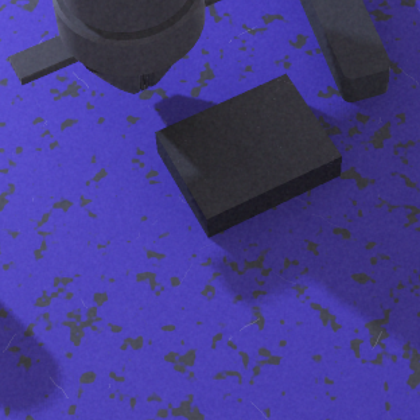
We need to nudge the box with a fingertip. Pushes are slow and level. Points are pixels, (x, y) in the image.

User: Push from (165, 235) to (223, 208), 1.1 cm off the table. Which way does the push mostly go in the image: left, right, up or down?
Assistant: right

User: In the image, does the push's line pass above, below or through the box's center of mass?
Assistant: Below it

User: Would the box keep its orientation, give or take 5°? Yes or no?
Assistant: No
